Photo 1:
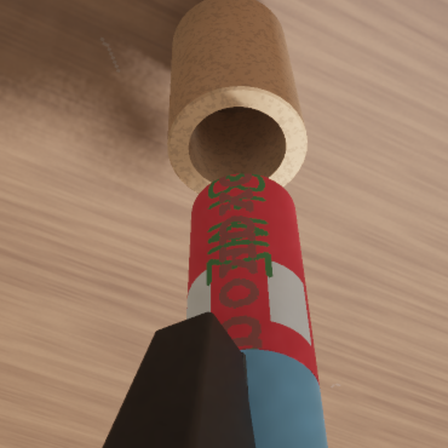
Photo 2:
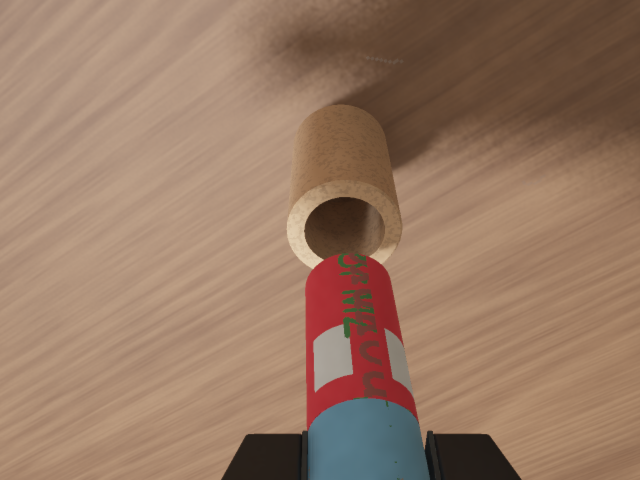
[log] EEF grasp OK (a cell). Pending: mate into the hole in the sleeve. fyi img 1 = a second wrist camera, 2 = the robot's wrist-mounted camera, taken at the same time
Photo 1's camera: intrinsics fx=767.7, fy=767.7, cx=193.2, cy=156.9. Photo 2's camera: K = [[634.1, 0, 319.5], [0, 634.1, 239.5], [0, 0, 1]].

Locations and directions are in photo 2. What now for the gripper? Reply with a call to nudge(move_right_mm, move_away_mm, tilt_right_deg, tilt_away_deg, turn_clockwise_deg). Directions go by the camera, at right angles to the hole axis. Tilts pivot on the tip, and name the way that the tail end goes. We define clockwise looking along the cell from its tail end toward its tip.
nudge(-0.1, -0.1, -2, 1, 0)
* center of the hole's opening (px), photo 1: (237, 148)
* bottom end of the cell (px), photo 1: (243, 214)
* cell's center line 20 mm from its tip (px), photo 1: (248, 320)
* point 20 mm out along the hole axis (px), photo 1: (244, 232)
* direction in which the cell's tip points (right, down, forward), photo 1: [0.03, -0.55, 0.83]
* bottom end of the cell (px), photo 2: (348, 287)
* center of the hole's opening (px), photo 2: (344, 231)
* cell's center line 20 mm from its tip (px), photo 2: (357, 374)
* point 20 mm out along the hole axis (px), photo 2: (348, 300)
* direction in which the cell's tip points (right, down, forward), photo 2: [-0.03, -0.55, 0.83]
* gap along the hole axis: 16 mm
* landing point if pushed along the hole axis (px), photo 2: (344, 232)
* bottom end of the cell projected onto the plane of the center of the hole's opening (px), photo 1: (237, 148)
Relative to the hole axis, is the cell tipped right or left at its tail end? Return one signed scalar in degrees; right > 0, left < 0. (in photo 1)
-1
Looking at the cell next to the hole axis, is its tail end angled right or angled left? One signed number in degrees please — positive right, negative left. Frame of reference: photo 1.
-1
